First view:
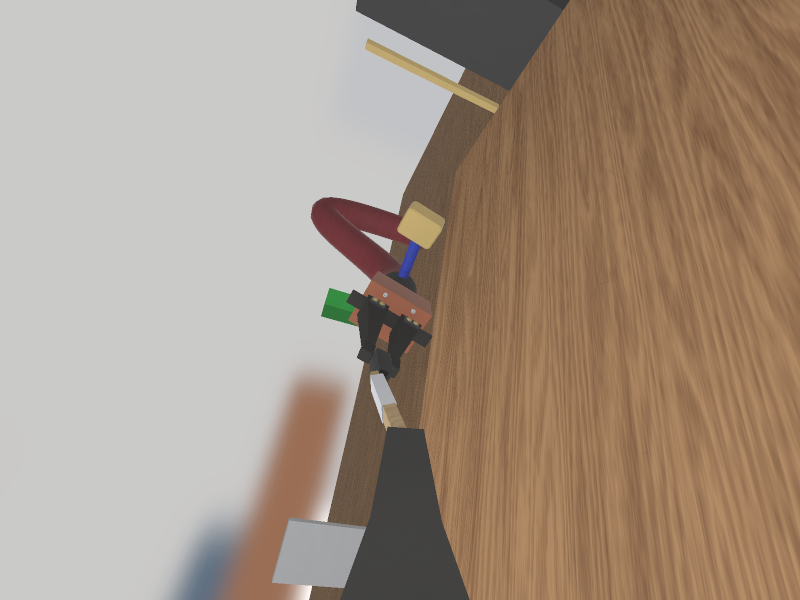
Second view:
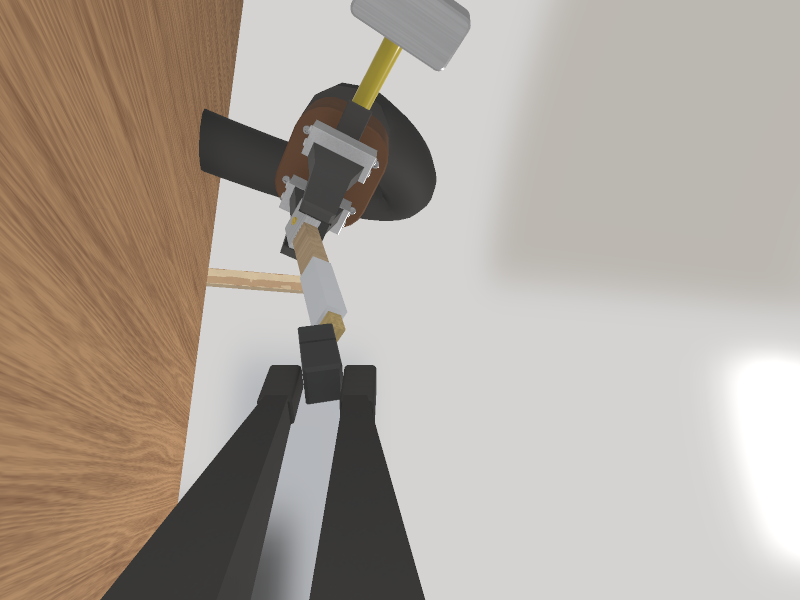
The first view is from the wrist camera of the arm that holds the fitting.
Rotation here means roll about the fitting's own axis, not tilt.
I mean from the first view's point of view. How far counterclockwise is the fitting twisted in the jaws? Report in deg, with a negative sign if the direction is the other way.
6

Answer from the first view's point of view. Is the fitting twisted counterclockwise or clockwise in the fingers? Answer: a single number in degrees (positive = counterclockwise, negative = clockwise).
6
